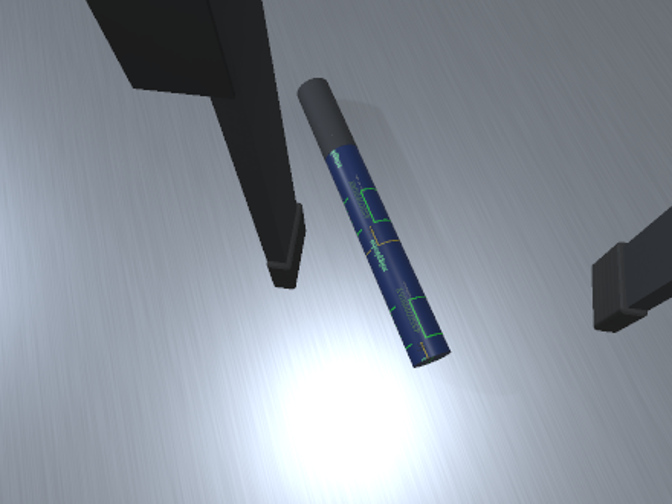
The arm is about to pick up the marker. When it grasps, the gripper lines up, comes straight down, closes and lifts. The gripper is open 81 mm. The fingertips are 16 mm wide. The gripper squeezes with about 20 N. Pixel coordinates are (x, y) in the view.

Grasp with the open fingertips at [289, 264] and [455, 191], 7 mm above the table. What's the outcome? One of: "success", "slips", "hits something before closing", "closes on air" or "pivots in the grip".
success
